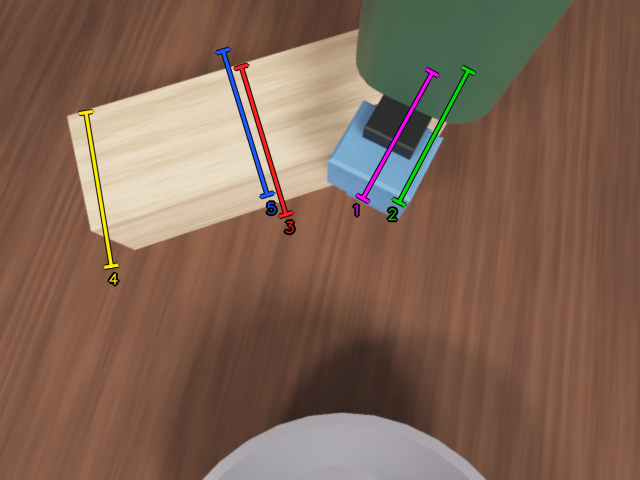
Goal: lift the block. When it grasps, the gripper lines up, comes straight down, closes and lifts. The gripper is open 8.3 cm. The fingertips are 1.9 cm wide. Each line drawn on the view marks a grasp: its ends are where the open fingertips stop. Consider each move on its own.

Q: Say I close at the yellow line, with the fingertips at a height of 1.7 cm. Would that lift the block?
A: Yes.

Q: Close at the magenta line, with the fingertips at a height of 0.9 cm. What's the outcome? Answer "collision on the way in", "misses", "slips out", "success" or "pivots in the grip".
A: slips out

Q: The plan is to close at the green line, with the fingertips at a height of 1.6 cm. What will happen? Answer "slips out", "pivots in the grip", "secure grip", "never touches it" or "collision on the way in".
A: slips out
